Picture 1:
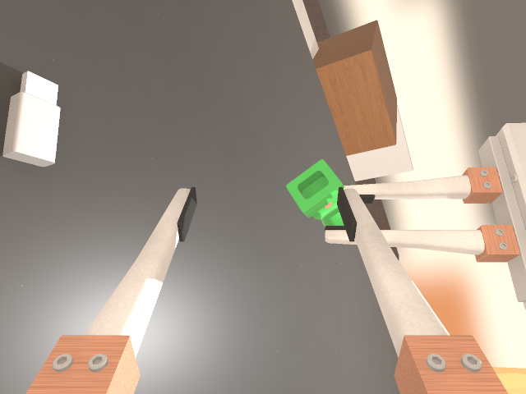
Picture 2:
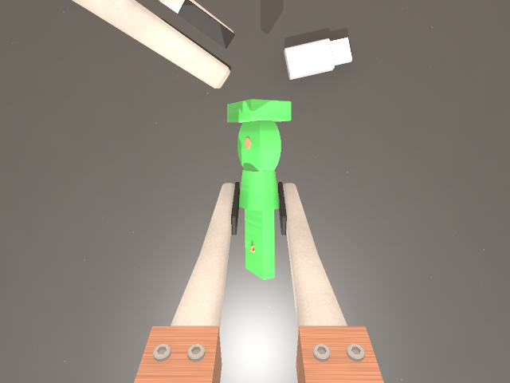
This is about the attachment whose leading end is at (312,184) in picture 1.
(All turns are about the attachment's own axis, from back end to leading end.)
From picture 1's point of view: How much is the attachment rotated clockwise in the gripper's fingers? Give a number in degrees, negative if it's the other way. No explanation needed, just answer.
-30

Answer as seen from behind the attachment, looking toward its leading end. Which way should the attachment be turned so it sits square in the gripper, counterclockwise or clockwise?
Counterclockwise
